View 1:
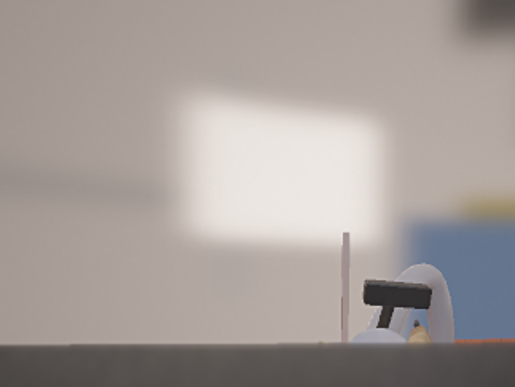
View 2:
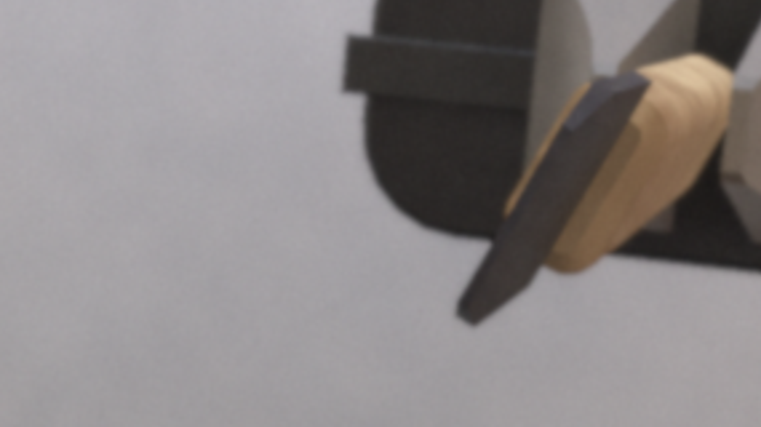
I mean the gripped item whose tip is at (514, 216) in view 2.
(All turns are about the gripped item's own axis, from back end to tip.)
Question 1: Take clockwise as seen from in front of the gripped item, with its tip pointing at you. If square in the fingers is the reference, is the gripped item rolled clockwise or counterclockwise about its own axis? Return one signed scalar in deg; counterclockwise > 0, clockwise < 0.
-25
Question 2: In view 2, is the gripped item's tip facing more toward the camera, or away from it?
toward
